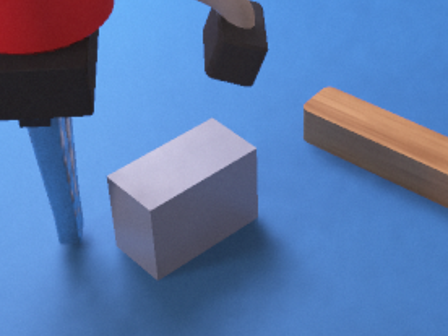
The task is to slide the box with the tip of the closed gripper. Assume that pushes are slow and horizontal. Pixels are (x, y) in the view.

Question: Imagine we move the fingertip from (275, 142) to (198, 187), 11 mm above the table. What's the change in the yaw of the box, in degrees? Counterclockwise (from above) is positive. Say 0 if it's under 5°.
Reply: 8

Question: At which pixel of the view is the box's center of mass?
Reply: (185, 197)
